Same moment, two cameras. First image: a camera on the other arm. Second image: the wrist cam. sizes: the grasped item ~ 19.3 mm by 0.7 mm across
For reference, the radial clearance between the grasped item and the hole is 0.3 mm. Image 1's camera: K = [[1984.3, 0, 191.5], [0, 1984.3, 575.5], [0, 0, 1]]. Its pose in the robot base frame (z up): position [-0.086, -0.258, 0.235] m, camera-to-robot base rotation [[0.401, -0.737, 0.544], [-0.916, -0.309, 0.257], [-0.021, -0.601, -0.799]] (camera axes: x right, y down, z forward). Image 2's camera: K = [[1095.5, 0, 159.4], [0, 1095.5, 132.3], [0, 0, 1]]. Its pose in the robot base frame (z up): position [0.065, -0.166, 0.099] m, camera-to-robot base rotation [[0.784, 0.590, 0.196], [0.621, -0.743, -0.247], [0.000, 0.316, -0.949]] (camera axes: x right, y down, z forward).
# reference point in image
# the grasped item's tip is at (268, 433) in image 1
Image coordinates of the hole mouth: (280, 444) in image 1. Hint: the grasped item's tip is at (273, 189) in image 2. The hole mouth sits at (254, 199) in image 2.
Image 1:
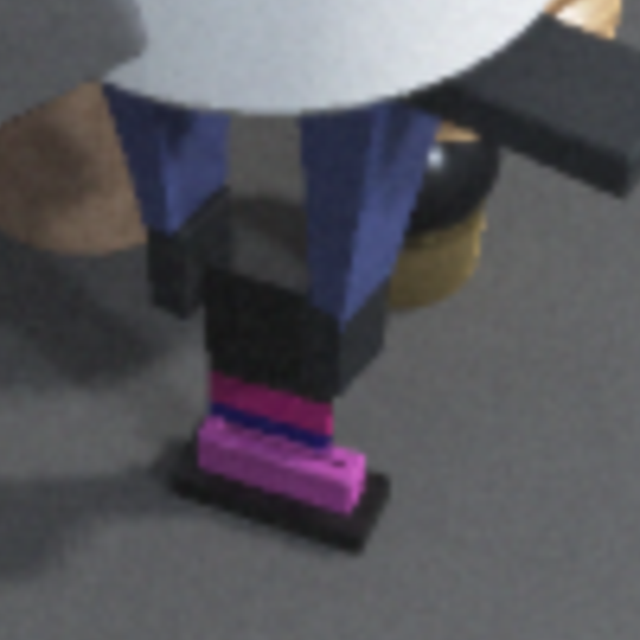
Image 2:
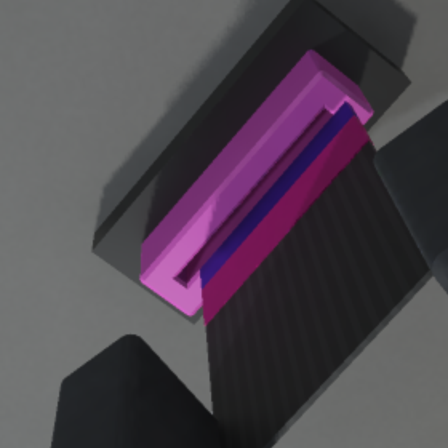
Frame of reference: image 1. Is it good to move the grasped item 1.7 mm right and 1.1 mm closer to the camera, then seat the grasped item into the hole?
Yes. It's already straight, so go ahead.
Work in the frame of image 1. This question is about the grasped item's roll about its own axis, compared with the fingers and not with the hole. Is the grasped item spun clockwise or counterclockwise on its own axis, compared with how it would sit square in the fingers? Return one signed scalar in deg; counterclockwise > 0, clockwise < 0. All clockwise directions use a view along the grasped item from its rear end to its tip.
13
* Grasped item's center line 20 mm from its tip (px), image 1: (270, 339)
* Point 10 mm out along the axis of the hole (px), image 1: (281, 398)
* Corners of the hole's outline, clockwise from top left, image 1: (220, 422), (344, 461), (341, 466), (216, 427)
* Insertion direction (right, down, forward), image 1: [0.02, 0.60, 0.80]
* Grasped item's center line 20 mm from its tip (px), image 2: (303, 298)
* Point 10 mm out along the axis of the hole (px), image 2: (264, 247)
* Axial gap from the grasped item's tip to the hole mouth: 1.1 mm
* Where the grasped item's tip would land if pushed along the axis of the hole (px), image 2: (272, 184)
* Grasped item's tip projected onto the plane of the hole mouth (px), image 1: (268, 438)
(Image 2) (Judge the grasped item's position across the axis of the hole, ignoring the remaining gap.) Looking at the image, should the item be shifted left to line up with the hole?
Yes
